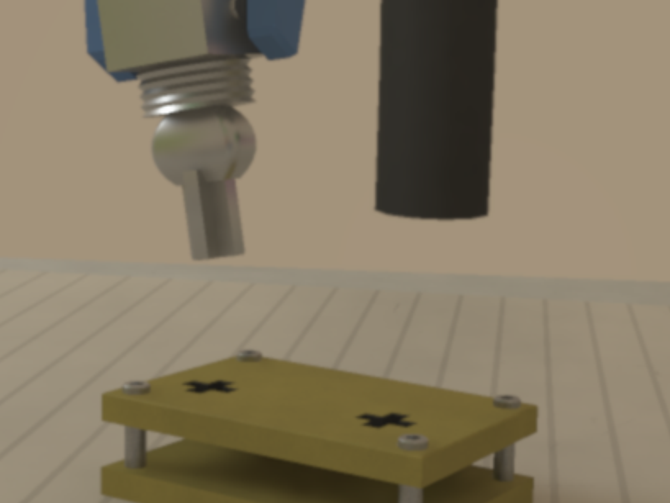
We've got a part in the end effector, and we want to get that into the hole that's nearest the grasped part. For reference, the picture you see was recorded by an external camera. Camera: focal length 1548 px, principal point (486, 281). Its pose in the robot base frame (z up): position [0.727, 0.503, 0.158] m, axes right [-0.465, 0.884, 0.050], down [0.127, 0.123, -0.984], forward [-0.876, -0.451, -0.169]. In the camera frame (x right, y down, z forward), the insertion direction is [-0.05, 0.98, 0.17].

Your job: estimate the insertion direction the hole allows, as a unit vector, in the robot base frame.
[0.00, 0.00, -1.00]
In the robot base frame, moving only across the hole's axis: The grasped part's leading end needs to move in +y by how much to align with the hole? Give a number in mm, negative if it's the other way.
0.0
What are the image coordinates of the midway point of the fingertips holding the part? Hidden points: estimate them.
(192, 59)
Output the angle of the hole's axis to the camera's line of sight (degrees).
76°
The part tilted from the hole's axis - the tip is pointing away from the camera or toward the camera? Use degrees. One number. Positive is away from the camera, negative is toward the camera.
-7
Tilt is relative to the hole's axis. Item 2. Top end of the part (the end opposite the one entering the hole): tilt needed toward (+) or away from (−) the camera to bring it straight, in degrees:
7°
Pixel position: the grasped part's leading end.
(218, 257)
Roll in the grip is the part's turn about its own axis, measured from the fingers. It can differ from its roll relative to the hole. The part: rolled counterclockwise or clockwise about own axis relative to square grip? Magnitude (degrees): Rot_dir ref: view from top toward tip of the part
Clockwise, 15°
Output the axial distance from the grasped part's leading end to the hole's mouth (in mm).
30.5 mm
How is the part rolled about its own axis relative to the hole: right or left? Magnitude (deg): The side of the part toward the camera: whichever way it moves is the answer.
0°
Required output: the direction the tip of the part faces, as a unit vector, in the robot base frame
[0.01, 0.20, -0.98]
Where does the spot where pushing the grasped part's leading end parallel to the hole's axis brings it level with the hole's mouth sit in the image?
(215, 384)
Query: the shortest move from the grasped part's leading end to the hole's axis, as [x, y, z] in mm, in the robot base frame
[2.2, 0.0, 0.0]
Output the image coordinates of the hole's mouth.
(209, 386)
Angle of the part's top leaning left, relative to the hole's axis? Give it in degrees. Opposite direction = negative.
+9
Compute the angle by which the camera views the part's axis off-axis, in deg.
88°
